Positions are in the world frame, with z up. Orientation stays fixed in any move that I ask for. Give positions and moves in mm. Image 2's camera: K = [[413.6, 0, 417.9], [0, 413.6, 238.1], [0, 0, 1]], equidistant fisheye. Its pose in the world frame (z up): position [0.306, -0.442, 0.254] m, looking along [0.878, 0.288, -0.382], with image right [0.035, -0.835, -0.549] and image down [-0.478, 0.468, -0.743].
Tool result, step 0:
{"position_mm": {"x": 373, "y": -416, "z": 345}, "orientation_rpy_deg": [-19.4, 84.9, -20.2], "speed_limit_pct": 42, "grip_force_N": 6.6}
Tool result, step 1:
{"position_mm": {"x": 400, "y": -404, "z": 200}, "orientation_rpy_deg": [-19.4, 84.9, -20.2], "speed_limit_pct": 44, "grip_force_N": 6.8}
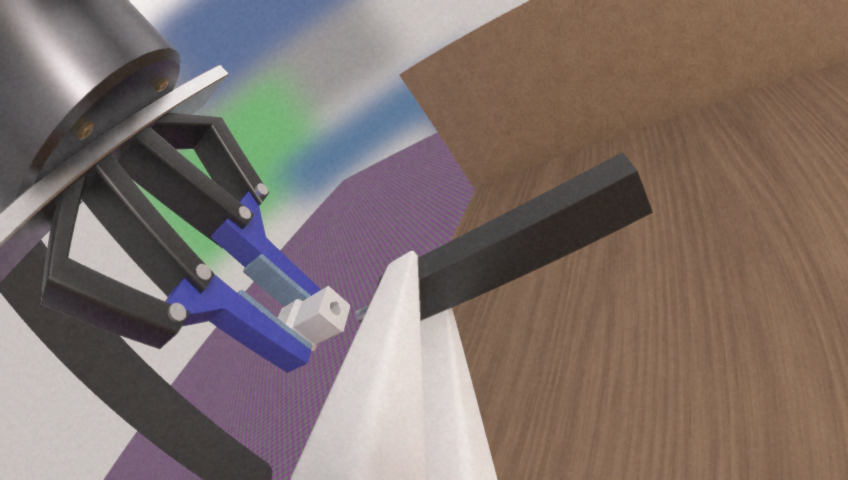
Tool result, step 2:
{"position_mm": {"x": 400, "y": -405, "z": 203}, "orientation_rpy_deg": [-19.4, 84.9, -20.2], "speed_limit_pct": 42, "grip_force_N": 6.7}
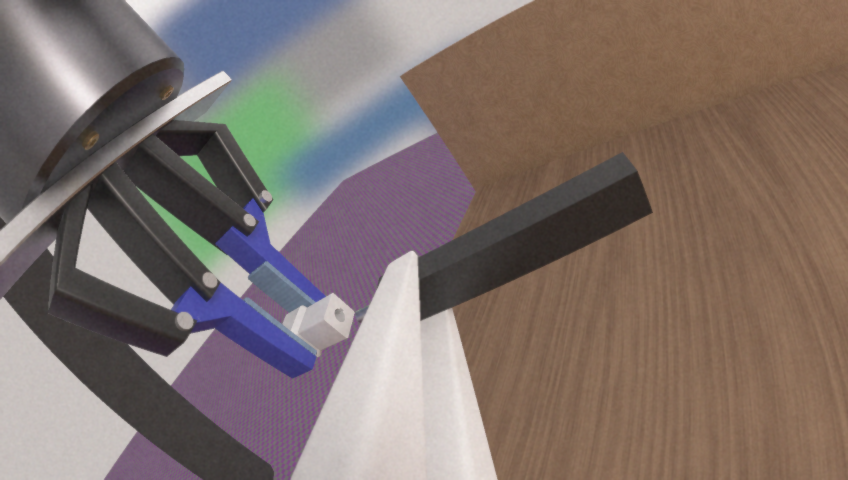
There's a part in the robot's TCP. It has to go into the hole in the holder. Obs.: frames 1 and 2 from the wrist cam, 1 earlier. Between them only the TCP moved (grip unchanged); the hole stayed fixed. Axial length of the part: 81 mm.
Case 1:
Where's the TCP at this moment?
{"x": 400, "y": -405, "z": 203}
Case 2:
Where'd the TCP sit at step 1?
{"x": 400, "y": -404, "z": 200}
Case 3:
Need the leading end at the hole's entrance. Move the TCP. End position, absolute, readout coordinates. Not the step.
{"x": 407, "y": -396, "z": 203}
